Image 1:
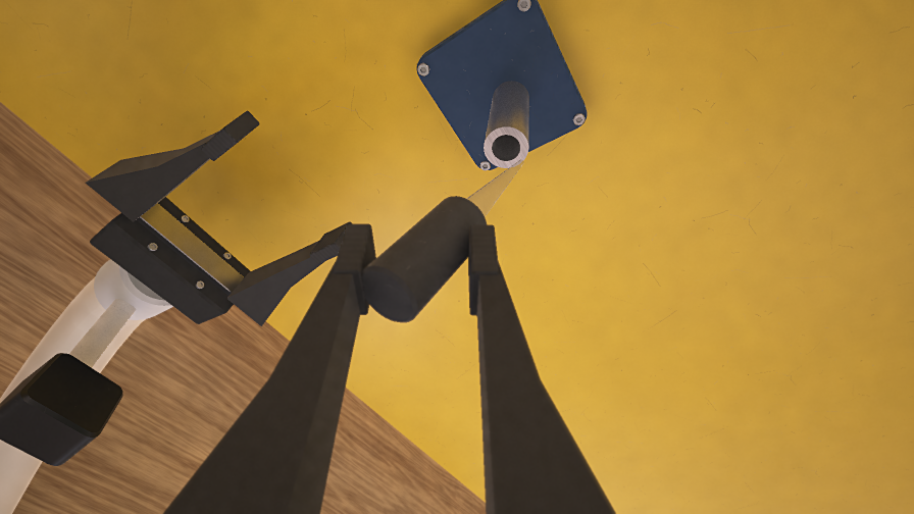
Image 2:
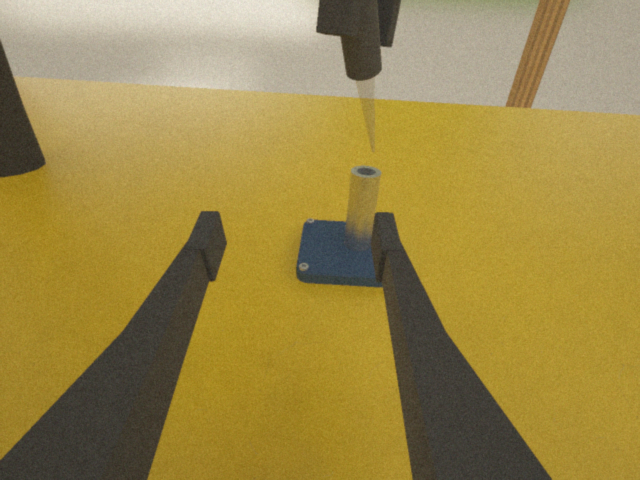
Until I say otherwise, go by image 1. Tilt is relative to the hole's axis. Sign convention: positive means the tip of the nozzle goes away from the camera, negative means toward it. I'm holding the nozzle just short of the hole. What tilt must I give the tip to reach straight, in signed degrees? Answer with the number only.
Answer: -3
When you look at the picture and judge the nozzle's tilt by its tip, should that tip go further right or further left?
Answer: The tip should go further left.
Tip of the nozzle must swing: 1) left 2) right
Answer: 1
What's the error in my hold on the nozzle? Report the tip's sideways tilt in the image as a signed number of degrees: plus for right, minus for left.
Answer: 22°
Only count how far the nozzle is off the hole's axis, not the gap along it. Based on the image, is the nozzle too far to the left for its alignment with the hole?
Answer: No
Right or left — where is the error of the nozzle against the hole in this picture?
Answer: Right
